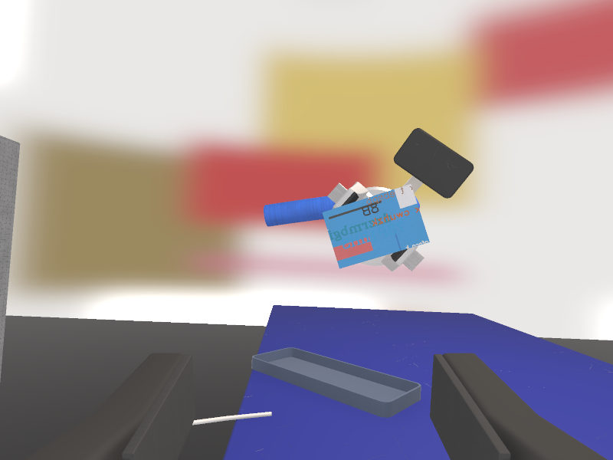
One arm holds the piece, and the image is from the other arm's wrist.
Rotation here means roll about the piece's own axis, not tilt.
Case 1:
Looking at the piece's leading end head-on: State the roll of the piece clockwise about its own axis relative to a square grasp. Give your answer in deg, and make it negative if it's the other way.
+31
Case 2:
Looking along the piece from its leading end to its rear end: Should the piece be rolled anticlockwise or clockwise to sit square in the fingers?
Anticlockwise
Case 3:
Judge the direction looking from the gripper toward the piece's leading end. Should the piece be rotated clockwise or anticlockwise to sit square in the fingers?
Clockwise
